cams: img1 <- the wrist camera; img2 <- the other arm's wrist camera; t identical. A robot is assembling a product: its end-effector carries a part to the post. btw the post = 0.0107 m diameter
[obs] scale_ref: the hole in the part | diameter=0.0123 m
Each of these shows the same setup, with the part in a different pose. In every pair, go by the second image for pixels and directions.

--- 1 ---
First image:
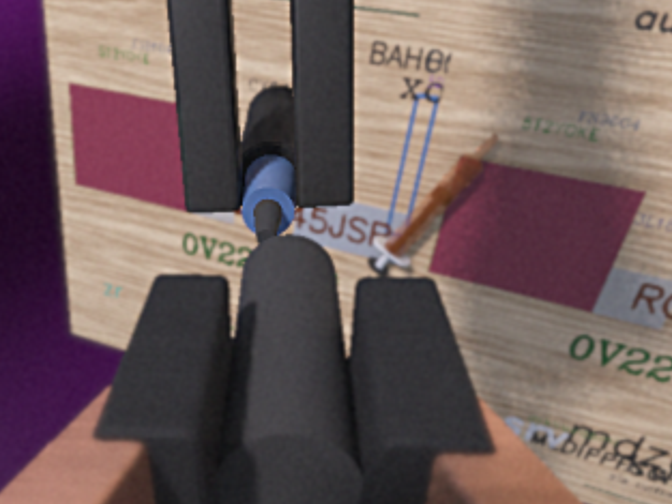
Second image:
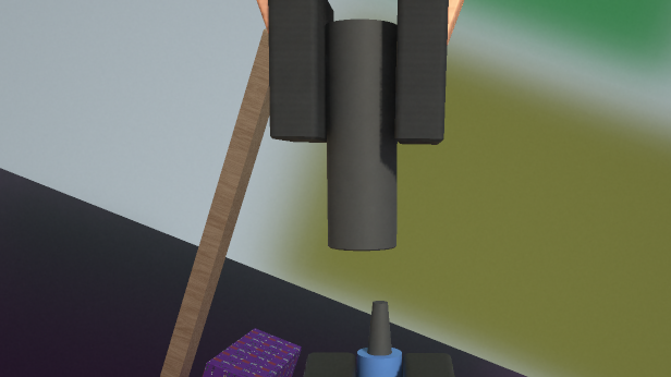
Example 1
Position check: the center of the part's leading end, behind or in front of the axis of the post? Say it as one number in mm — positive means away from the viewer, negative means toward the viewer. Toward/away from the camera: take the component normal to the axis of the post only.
+1.2
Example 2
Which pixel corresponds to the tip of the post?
(380, 302)
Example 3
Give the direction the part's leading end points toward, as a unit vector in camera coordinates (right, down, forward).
[0.00, 0.98, 0.19]

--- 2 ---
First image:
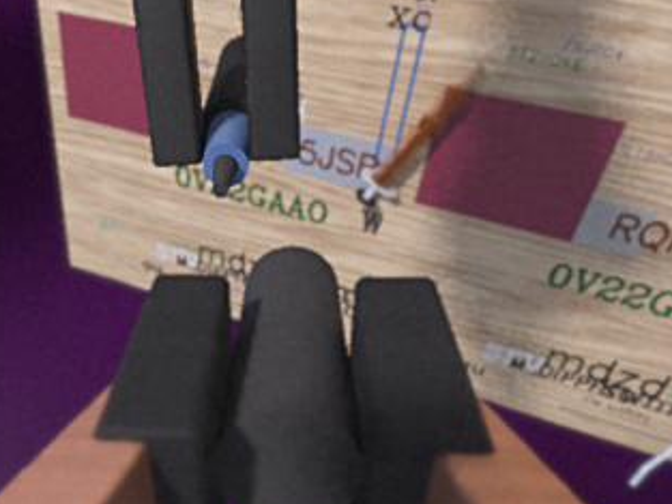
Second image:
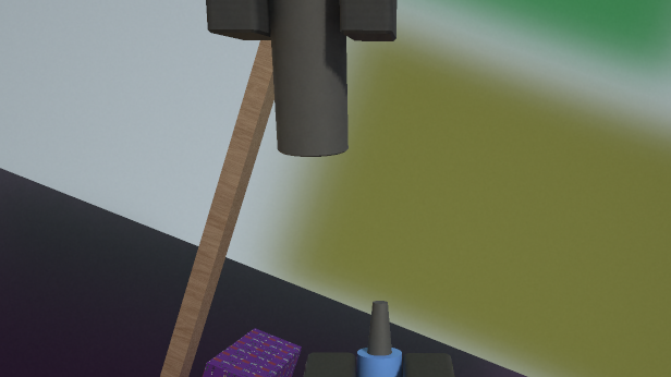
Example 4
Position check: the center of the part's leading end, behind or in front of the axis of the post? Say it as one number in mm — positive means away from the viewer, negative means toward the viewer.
+2.0
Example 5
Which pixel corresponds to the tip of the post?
(380, 302)
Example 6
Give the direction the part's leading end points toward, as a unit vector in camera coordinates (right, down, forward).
[0.00, 0.92, 0.40]

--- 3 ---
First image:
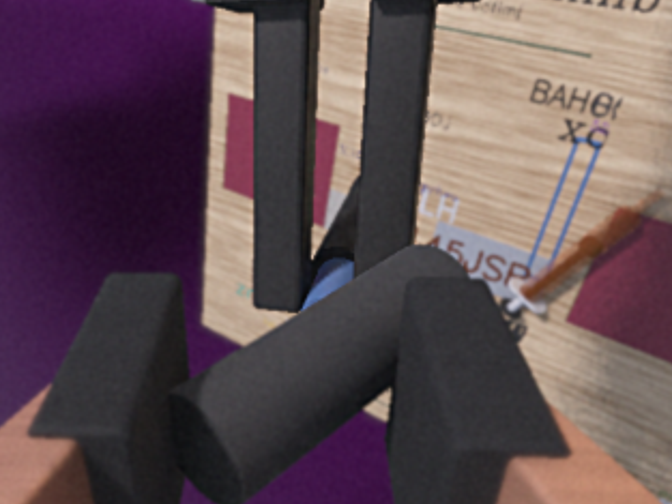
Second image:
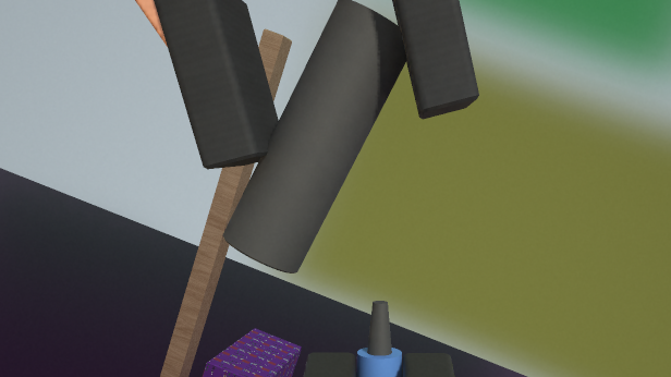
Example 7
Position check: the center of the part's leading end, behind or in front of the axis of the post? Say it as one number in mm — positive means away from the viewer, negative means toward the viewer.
-20.4
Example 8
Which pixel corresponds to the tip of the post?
(380, 302)
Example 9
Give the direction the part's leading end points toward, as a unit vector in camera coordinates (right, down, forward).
[-0.47, 0.87, 0.16]

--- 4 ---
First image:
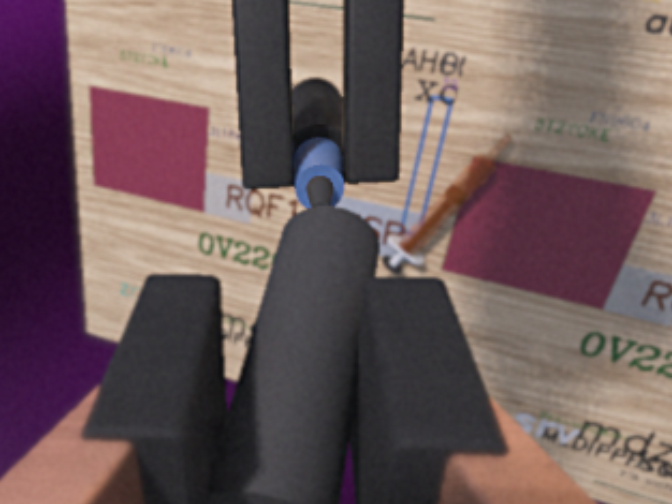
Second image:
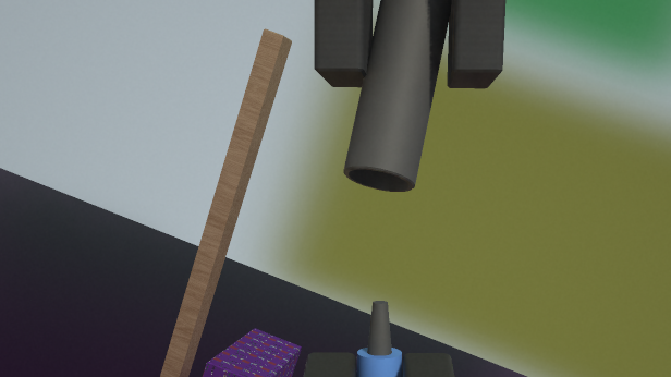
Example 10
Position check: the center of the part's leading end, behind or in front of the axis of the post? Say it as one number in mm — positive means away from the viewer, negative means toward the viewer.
-4.8
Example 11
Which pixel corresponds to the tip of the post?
(380, 302)
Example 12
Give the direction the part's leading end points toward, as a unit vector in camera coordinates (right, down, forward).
[-0.20, 0.97, -0.11]
